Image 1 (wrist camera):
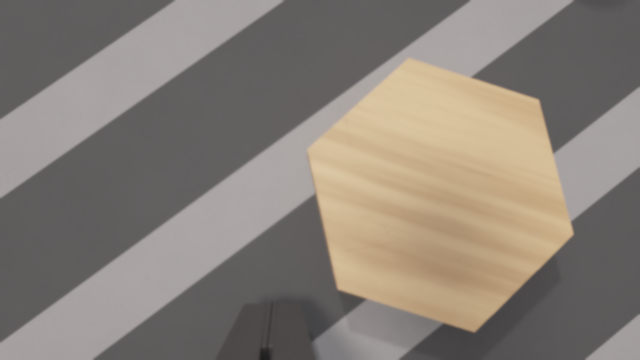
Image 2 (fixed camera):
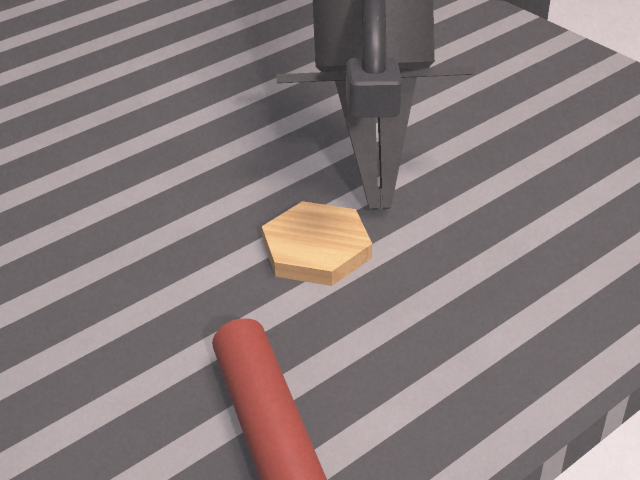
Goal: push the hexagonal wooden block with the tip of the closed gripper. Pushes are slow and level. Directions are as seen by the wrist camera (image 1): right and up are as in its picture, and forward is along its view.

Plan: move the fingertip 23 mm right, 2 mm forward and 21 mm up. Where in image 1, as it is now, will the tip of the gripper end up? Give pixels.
(358, 239)

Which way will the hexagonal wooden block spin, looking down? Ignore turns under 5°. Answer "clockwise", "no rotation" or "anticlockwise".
no rotation
